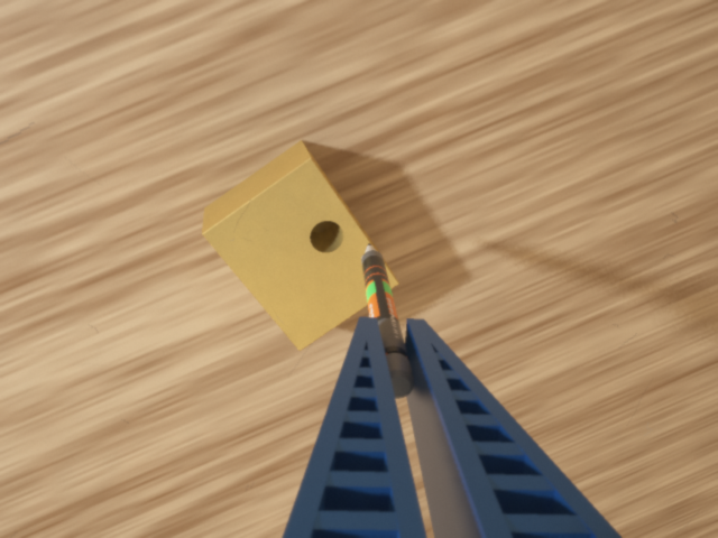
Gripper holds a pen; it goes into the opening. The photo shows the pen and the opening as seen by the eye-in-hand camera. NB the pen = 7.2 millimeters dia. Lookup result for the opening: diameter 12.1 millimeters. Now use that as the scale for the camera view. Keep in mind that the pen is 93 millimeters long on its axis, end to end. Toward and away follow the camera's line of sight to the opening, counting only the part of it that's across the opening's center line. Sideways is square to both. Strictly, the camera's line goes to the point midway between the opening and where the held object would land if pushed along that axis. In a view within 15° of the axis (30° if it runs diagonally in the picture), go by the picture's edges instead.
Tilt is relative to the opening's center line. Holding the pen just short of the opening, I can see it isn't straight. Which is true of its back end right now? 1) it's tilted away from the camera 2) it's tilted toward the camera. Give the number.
2
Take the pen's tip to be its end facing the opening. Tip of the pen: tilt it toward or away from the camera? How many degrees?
Toward, 4°
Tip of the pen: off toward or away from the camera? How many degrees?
Away, 4°
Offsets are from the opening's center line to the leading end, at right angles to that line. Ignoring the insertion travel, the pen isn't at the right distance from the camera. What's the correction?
Bring it closer to the camera.
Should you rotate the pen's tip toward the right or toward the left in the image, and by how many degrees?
Toward the left, 7°
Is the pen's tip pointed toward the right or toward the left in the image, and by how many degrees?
Toward the right, 7°
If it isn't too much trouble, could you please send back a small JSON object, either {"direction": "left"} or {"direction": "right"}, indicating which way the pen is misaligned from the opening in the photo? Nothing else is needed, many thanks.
{"direction": "right"}
